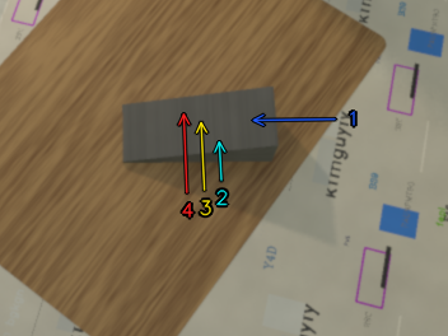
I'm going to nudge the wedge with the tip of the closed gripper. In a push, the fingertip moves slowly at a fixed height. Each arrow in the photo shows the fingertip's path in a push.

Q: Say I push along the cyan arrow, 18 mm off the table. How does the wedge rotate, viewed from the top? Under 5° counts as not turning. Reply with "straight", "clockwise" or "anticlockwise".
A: straight
